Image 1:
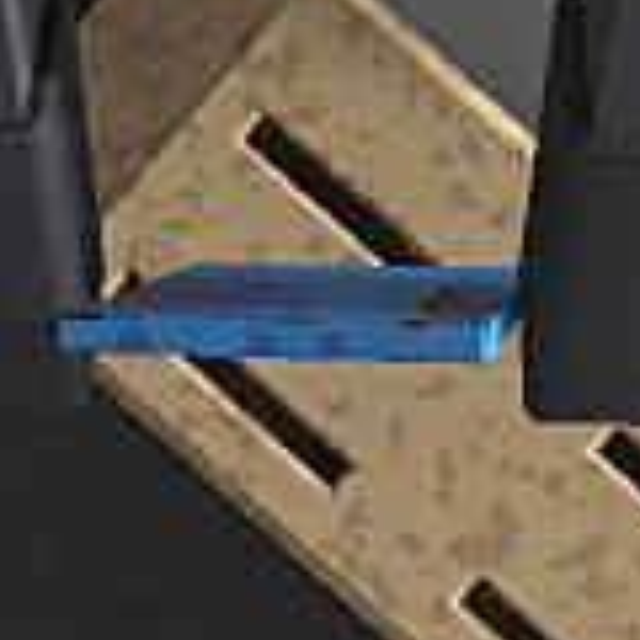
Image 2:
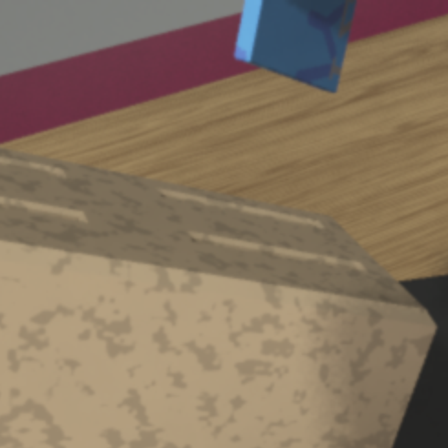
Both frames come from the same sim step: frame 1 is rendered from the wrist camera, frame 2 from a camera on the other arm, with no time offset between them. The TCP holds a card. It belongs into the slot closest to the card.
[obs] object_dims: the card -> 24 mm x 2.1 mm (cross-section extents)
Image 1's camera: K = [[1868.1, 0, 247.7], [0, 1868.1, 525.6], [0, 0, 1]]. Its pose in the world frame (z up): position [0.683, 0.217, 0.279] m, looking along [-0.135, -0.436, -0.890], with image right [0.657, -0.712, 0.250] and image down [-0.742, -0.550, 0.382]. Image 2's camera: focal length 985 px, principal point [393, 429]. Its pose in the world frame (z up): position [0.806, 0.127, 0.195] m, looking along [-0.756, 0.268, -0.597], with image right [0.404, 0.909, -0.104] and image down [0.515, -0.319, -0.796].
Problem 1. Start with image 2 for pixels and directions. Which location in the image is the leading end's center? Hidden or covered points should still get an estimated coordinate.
[289, 77]
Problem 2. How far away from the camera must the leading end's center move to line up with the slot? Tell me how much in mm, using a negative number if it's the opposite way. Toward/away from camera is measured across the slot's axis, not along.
-1.6
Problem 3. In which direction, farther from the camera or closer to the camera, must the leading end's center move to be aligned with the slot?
closer
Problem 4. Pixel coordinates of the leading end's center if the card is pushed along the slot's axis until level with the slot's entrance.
[245, 237]
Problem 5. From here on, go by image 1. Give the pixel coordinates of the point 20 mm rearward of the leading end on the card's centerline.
[309, 313]
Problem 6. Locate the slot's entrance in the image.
[364, 225]
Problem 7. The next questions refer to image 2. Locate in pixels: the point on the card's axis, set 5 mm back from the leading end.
[298, 36]
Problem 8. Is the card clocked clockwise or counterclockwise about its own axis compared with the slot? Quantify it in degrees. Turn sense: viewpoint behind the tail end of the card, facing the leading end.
40.2° counterclockwise
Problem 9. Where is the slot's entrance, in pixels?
[281, 252]
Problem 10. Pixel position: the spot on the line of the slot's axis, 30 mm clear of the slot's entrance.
[347, 25]
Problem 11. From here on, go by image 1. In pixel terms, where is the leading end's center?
[363, 279]
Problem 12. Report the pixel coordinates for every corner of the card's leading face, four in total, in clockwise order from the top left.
[199, 261], [535, 268], [534, 298], [199, 291]
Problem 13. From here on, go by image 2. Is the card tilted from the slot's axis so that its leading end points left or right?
right
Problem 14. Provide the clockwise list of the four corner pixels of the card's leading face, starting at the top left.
[234, 58], [249, 62], [336, 94], [322, 90]
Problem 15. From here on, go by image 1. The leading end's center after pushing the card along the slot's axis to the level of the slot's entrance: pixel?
[373, 289]
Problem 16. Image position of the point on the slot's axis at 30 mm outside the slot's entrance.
[347, 195]
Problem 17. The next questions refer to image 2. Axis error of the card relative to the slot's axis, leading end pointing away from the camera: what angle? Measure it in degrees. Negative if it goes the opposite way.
-10.2
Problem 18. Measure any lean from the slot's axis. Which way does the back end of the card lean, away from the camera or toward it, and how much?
Away from the camera, 10.2 degrees.
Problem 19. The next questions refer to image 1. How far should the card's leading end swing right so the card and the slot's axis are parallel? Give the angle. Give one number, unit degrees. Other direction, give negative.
-7.4
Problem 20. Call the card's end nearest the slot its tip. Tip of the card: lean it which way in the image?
Left
